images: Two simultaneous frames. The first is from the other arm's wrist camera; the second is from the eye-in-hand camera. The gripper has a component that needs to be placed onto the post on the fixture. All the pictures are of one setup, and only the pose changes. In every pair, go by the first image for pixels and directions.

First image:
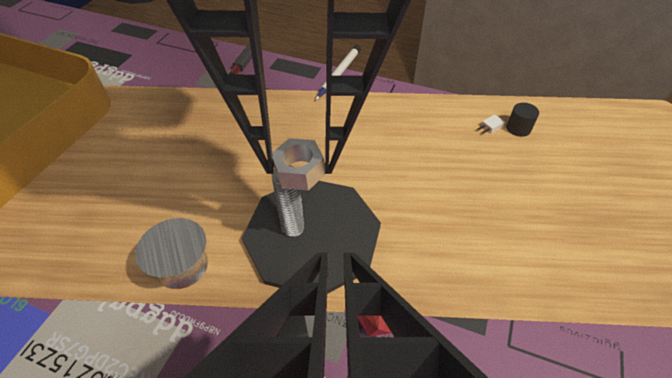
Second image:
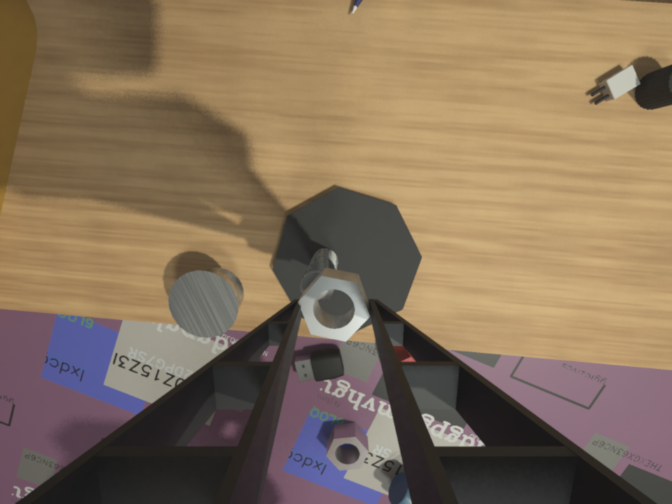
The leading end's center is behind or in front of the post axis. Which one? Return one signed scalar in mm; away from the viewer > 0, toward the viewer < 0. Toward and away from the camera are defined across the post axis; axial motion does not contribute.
-4

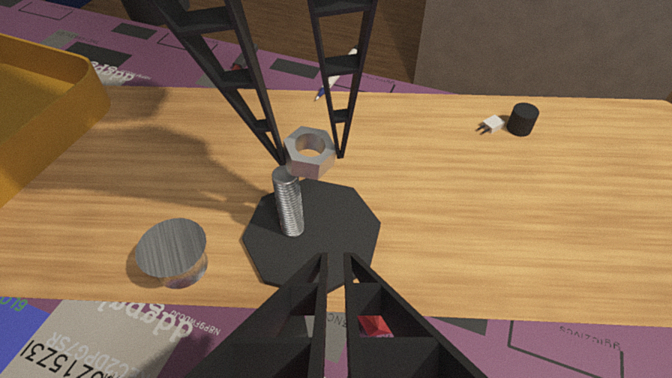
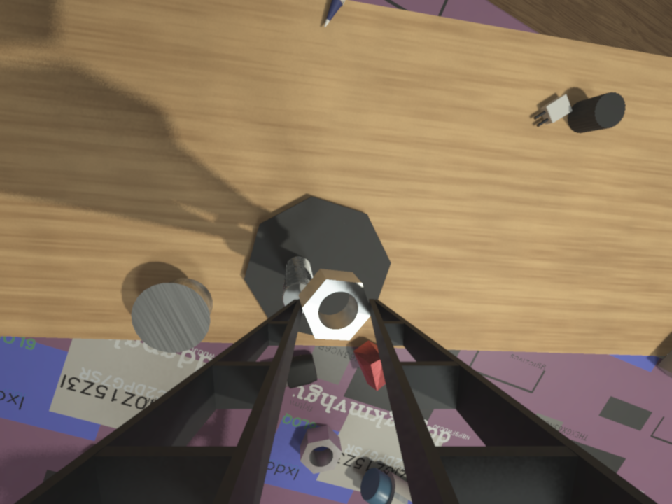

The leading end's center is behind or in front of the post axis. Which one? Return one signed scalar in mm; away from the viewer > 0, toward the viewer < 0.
1

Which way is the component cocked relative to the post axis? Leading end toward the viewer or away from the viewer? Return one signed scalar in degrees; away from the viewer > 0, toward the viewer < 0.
4.4

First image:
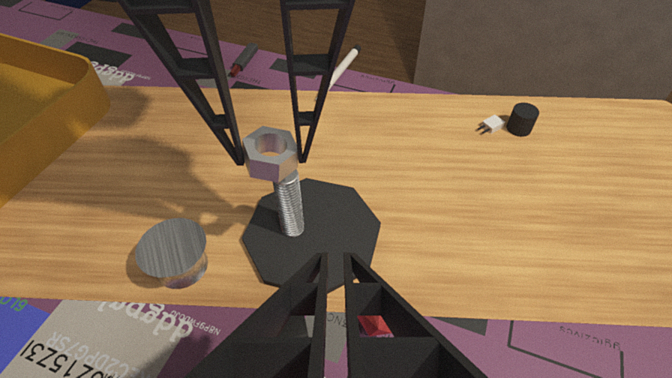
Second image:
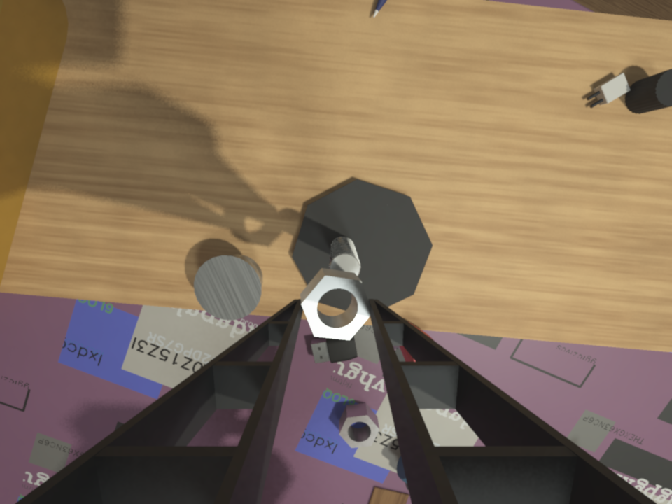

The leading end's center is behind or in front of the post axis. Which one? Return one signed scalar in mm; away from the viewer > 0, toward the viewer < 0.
-8

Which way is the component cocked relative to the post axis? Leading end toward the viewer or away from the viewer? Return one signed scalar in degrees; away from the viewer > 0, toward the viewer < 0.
0.0

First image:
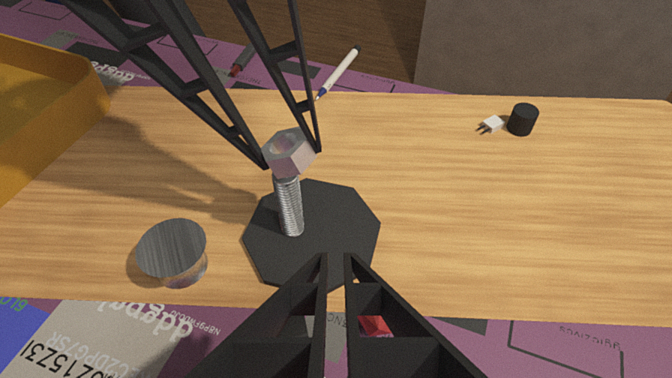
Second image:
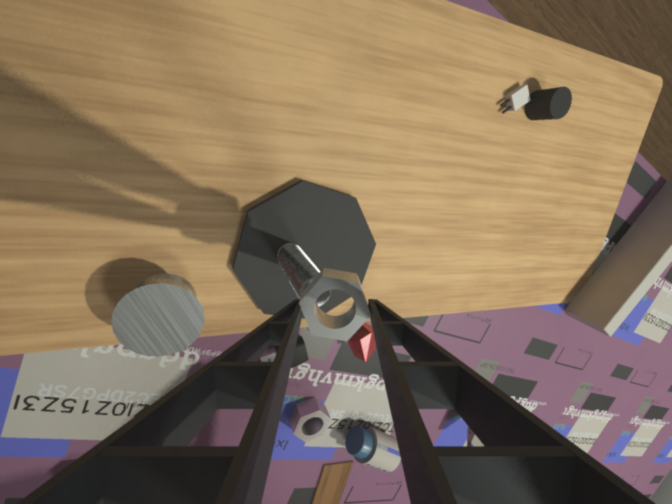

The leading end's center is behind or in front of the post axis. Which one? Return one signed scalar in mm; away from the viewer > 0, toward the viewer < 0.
0

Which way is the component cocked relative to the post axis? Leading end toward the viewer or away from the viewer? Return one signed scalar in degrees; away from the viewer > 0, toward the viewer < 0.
-10.5
